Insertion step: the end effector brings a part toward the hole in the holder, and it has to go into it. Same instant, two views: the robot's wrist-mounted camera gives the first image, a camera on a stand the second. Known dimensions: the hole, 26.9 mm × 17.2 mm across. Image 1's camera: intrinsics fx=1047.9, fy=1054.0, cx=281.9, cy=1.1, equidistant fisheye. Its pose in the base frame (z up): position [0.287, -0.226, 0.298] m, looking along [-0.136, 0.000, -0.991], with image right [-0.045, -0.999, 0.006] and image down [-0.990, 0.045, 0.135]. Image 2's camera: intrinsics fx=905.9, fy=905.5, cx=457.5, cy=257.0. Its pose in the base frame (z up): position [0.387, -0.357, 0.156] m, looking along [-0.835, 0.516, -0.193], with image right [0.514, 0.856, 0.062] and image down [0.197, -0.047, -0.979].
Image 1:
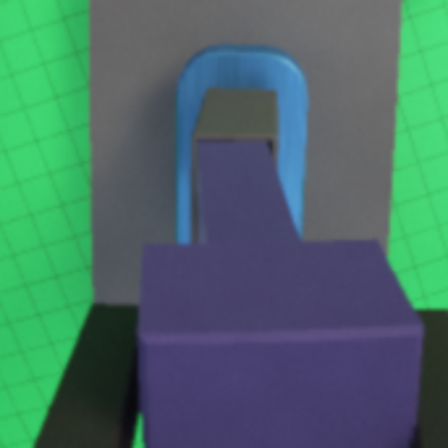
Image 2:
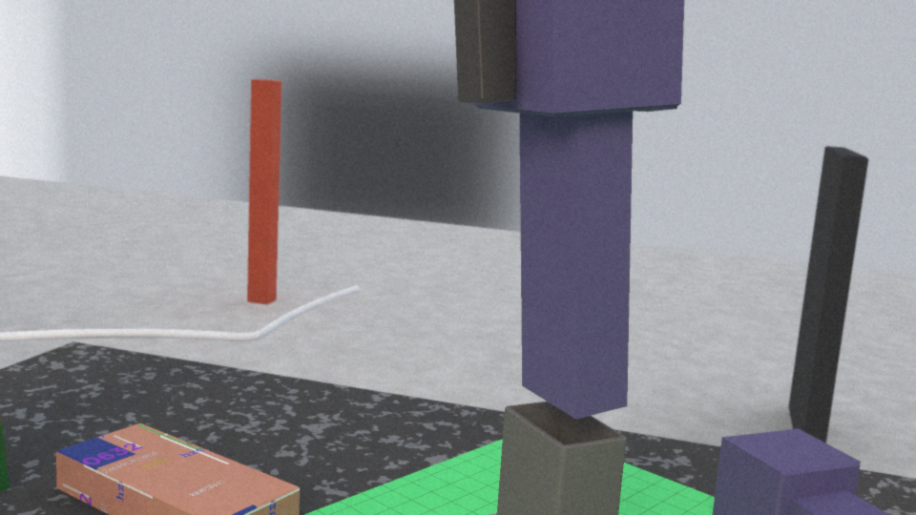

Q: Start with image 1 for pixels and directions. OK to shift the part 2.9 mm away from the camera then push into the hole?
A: Not yet. Tilt the part's rear end 6 deg left, pivoting on its tip. Then make that move, and push it straight in.
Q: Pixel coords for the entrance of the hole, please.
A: (233,197)
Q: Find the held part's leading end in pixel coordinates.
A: (231,195)
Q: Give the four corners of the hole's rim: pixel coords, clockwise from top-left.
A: (196,138), (272,141), (269,253), (195,250)
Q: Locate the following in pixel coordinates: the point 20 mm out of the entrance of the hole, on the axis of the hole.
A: (229,227)
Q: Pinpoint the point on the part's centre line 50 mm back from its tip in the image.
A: (248,285)
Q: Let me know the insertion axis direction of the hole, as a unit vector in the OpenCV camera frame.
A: [-0.01, -0.14, 0.99]
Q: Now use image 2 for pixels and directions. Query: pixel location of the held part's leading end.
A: (573,395)
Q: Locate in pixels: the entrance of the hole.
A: (563,421)
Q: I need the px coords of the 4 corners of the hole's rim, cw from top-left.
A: (509,407), (563,400), (621,436), (564,444)
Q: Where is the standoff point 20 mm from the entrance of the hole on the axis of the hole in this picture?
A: (570,347)
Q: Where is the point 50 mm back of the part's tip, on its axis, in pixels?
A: (573,204)
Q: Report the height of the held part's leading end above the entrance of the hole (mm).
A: 8.0 mm
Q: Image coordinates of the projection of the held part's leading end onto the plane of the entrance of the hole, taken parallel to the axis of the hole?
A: (570,425)
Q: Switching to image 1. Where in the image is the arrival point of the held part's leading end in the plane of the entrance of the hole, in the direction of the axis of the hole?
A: (233,184)
